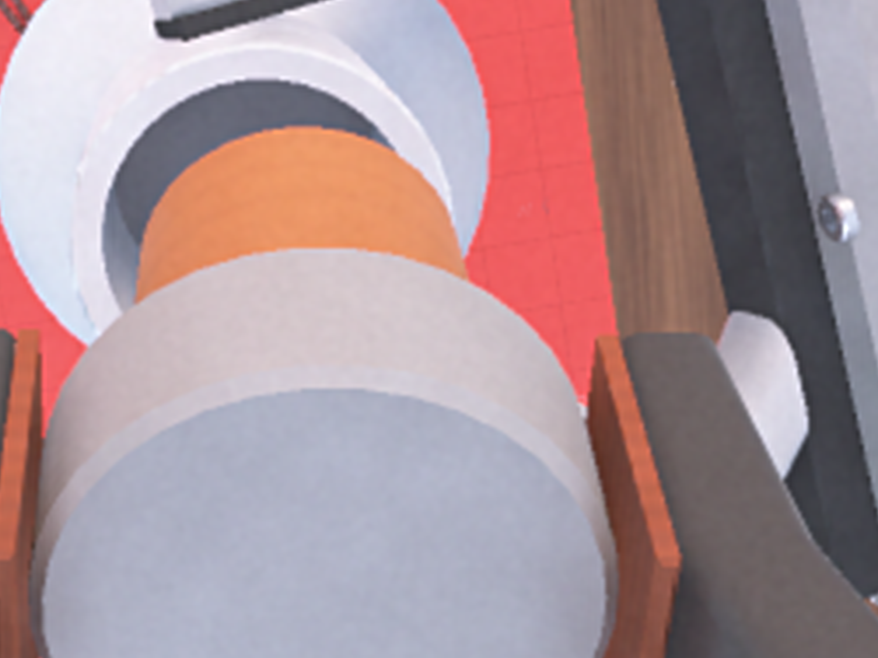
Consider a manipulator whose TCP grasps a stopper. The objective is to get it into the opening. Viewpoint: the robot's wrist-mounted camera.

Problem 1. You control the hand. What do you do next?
Swing the stopper's rear end 21.7° toward the top of the picture, pivoting on its tip. Move the stopper 2.4 mm to the left. Then push it straight in.

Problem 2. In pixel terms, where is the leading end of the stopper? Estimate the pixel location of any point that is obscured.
(299, 267)

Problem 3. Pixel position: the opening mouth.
(261, 238)

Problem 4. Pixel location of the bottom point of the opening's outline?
(260, 393)

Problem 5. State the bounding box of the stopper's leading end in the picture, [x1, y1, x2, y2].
[141, 129, 458, 395]

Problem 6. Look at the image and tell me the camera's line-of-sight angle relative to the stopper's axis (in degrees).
32.6

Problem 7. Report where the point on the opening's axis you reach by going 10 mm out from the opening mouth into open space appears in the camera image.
(266, 259)

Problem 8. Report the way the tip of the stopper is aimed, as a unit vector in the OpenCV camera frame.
[0.00, -0.53, 0.85]

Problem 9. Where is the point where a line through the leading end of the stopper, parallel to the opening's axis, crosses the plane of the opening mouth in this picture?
(290, 237)
